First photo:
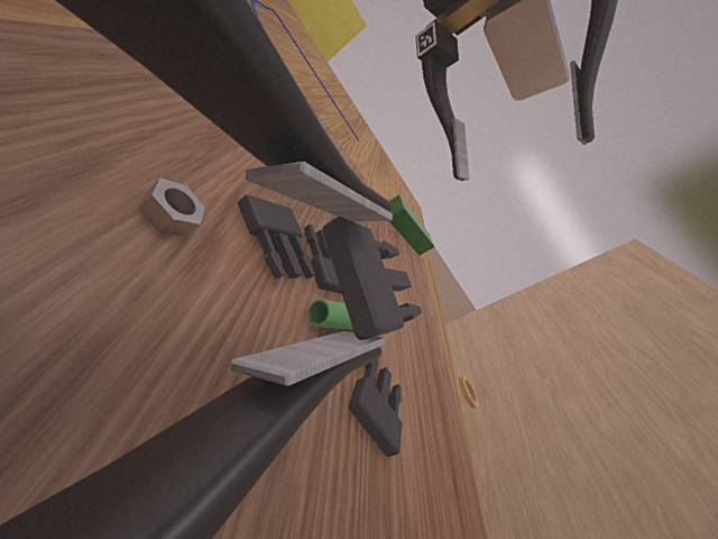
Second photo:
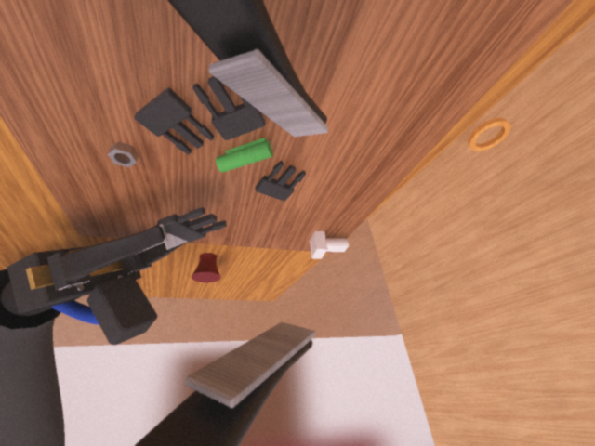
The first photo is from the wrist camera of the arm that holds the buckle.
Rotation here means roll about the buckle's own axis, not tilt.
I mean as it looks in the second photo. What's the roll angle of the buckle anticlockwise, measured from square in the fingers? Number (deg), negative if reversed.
-26
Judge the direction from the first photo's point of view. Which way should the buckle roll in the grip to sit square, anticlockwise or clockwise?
clockwise
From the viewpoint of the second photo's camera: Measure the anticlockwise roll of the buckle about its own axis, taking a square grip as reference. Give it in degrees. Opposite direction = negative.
-26
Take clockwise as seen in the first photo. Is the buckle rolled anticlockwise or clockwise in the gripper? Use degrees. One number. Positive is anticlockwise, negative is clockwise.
26
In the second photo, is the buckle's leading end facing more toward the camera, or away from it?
toward
